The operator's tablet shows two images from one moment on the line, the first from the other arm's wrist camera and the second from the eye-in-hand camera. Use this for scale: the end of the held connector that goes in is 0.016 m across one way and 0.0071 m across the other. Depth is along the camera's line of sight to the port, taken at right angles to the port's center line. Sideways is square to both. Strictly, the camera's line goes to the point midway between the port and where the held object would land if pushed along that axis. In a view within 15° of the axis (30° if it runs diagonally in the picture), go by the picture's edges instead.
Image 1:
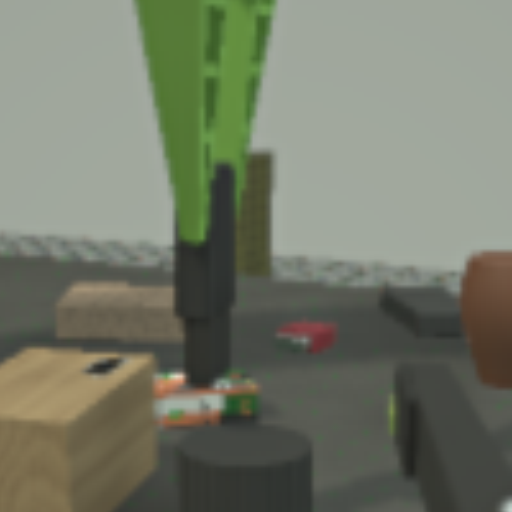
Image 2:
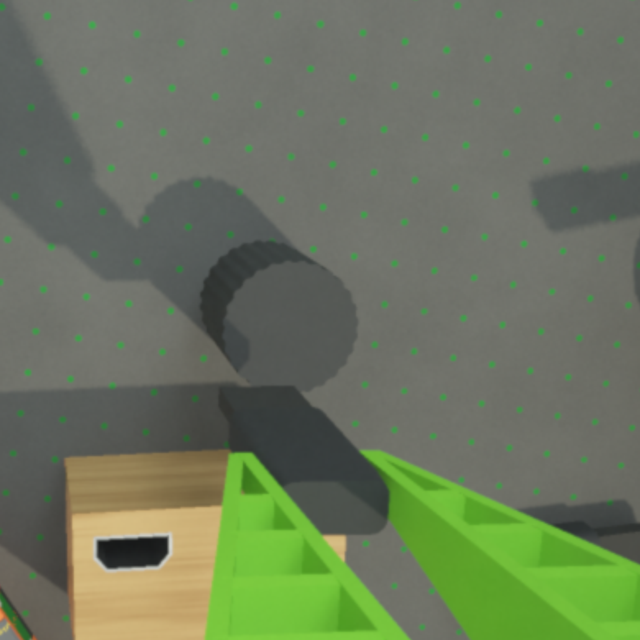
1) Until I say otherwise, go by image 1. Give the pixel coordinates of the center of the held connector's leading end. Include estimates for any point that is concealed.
x=205, y=379
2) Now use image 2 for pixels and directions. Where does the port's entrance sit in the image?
x=132, y=552
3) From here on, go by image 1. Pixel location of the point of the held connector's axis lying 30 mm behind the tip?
x=205, y=253
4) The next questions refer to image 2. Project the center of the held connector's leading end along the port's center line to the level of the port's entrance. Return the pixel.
x=248, y=392
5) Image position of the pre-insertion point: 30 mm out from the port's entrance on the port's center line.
x=151, y=629
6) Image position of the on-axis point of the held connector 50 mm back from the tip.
x=332, y=507
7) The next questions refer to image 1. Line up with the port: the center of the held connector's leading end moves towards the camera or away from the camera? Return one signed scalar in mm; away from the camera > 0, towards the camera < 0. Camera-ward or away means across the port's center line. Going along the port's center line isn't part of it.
36.2
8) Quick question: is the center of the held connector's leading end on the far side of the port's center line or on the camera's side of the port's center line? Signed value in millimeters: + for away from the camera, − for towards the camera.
-36.2
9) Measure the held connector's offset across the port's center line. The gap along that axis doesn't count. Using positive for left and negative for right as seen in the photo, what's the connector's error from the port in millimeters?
-25.3 mm
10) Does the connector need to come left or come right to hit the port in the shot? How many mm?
Left, 25.3 mm
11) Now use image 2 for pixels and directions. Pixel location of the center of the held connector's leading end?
x=255, y=401
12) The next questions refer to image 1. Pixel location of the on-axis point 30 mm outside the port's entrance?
x=101, y=255
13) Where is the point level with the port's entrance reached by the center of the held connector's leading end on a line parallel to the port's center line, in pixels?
x=205, y=404
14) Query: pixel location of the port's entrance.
x=103, y=366
